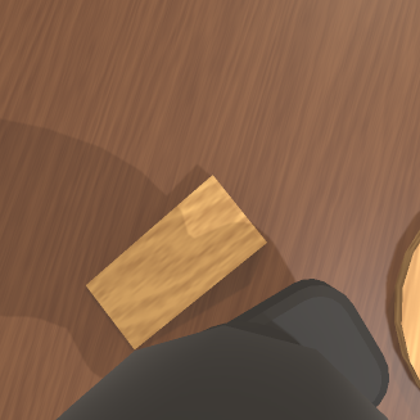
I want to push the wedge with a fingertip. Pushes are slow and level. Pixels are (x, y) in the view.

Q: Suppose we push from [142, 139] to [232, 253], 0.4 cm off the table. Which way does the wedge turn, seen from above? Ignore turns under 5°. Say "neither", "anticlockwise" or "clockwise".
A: clockwise
